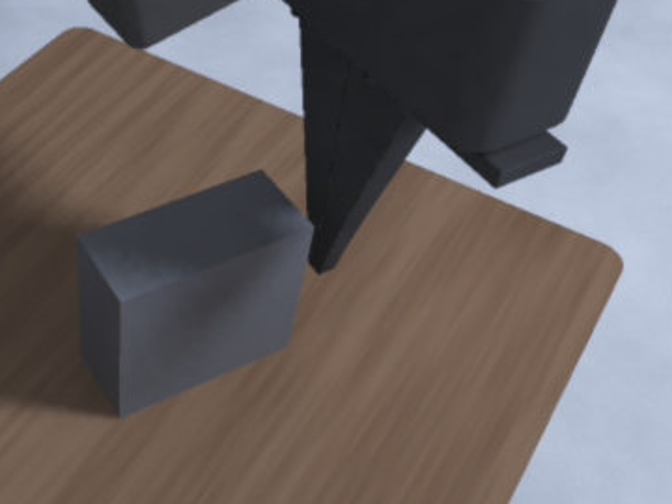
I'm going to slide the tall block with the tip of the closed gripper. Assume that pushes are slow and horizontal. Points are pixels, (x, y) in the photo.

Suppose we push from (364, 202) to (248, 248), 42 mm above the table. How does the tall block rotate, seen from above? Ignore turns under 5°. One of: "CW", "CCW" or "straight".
straight
